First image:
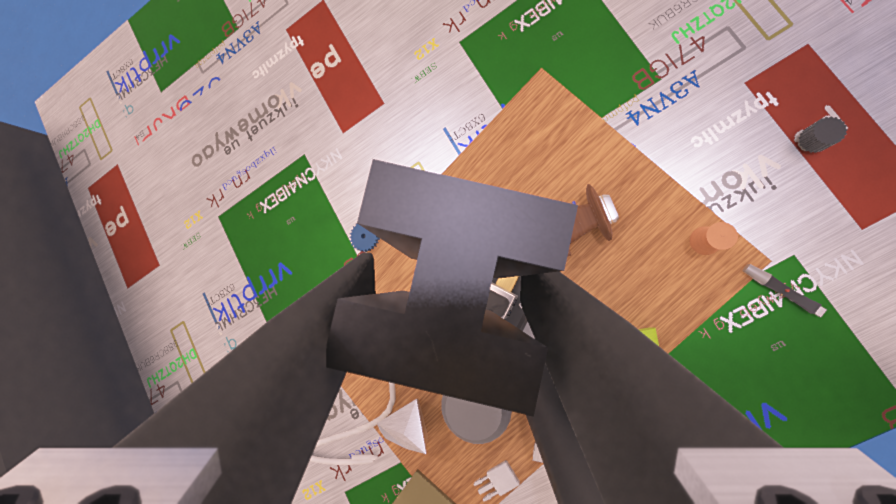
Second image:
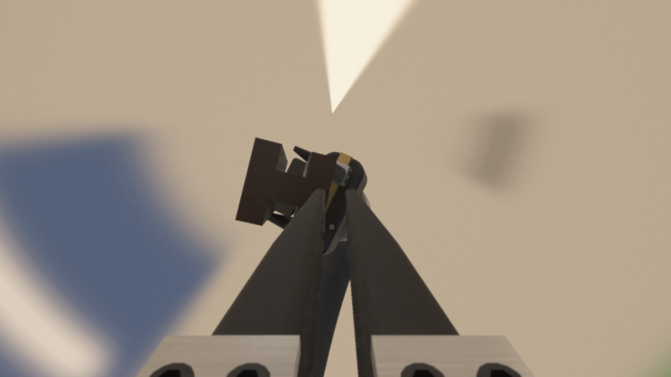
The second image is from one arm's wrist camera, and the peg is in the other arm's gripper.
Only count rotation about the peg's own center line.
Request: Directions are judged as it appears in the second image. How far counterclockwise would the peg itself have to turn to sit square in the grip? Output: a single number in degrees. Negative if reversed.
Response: -13.0

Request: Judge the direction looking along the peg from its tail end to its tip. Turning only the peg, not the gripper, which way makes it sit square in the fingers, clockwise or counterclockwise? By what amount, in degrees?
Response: Counterclockwise, 13.0°

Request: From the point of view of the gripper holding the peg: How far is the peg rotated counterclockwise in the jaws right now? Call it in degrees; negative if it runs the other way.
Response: -13.0
